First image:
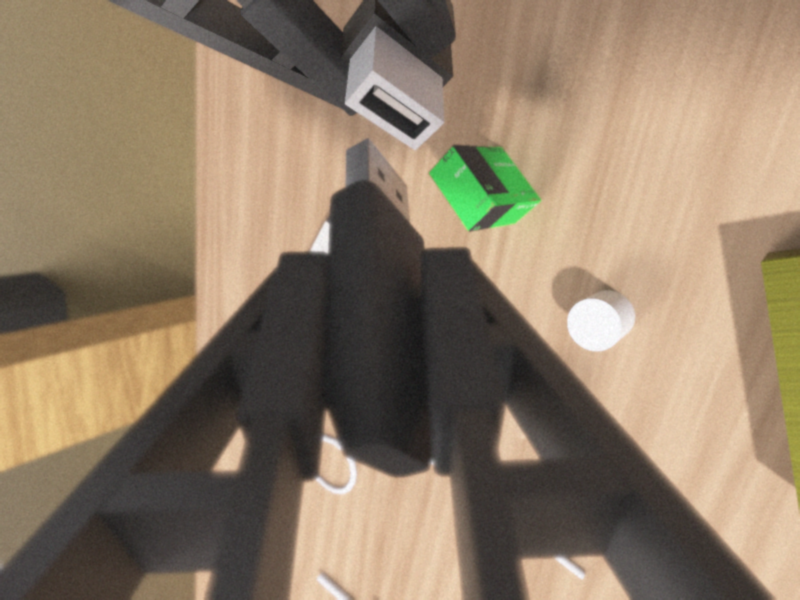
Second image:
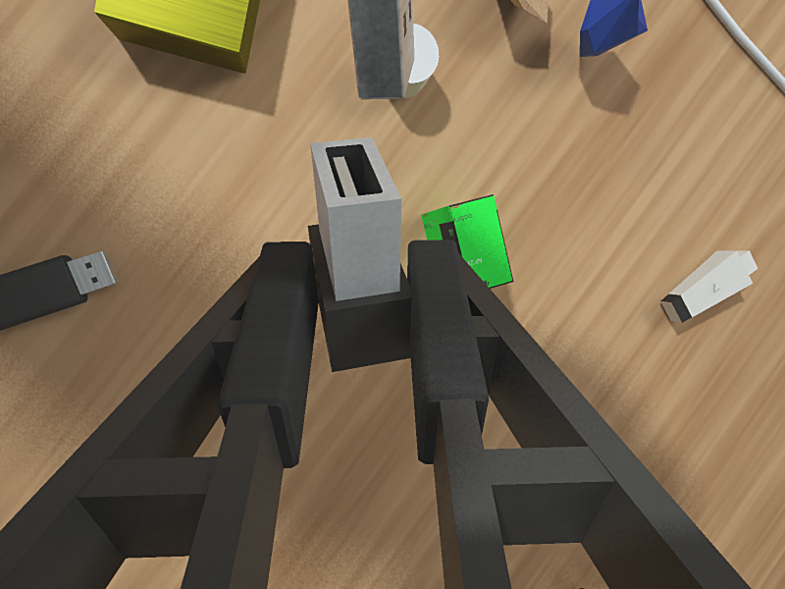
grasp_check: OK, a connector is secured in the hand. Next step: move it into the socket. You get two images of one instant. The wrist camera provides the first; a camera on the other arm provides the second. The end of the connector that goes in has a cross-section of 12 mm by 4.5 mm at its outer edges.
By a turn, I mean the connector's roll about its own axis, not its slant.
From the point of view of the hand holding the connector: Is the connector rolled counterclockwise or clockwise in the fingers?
counterclockwise

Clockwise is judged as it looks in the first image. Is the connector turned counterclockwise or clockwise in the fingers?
counterclockwise
